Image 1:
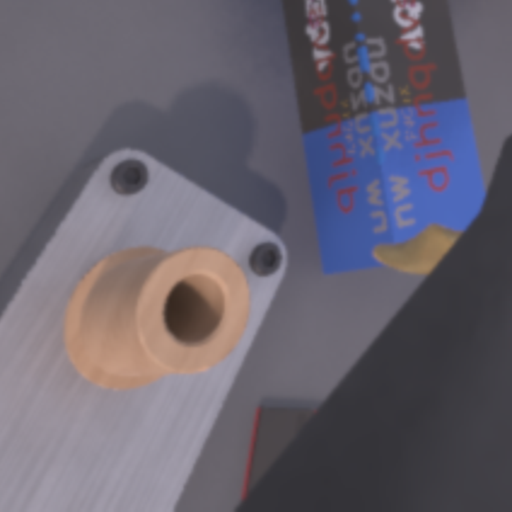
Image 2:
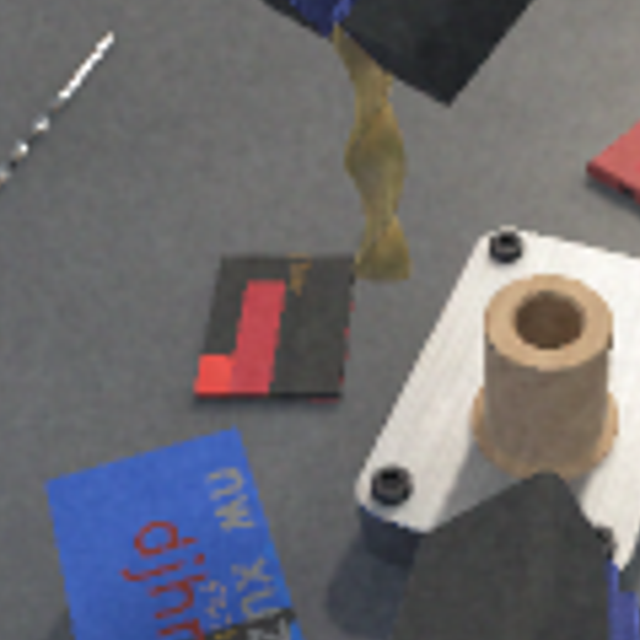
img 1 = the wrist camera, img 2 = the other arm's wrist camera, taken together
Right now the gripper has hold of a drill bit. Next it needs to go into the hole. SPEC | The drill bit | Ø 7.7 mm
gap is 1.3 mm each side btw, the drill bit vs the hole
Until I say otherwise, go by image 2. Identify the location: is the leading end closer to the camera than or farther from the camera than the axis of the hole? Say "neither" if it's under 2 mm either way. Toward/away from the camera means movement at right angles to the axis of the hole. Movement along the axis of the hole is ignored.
Closer

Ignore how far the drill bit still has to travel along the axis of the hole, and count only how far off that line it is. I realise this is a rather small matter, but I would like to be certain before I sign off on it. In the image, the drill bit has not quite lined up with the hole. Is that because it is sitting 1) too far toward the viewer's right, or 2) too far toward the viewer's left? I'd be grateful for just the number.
2

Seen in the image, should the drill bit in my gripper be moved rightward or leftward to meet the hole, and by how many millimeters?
Rightward, 22.8 mm
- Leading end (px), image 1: [391, 255]
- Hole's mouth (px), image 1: [196, 307]
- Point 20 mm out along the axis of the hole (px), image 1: [261, 299]
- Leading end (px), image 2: [382, 273]
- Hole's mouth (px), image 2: [548, 319]
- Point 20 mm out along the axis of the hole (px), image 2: [551, 221]
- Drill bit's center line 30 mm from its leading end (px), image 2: [369, 97]
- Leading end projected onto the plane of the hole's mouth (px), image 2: [388, 369]
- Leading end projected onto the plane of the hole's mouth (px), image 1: [326, 265]
